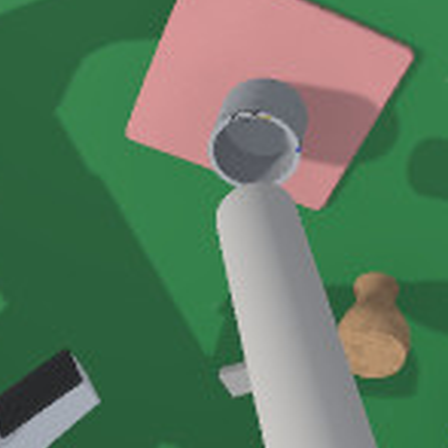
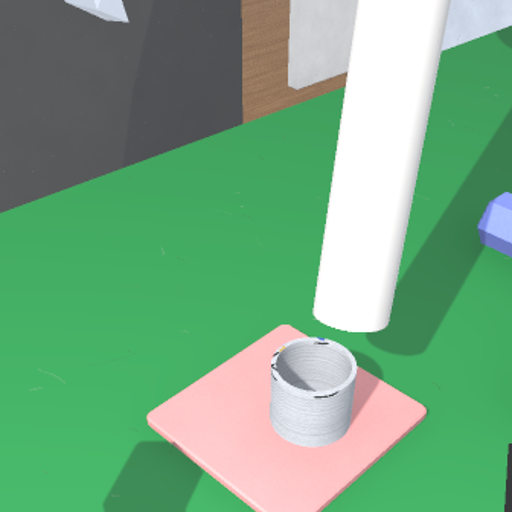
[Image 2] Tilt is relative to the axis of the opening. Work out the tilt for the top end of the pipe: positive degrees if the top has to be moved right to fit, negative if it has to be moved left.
-4°

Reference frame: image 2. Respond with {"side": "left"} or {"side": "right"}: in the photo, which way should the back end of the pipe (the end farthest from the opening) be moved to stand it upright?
{"side": "left"}

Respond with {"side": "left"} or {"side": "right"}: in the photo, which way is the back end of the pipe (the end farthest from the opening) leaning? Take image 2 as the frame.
{"side": "right"}

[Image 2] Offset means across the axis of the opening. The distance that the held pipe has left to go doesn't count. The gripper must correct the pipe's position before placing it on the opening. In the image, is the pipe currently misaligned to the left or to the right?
To the right

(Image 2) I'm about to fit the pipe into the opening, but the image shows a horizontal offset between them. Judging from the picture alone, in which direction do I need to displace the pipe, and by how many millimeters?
Left, 8.3 mm.

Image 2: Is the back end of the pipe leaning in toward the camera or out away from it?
away

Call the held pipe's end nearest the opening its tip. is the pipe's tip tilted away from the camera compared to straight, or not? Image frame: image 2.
no

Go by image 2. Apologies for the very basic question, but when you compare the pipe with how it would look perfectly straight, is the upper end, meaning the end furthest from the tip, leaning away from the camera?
Yes
